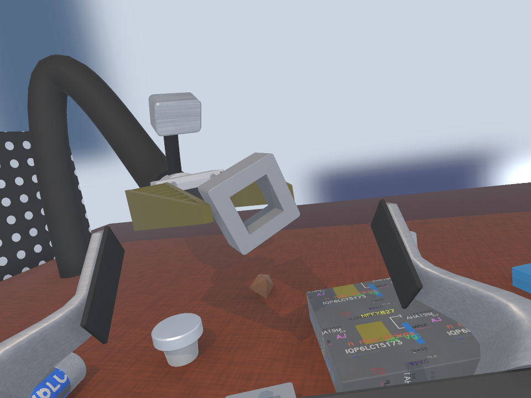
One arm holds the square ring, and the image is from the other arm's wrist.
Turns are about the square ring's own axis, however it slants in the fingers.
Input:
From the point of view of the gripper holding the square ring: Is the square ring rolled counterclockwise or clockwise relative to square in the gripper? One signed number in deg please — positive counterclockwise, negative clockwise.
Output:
-19
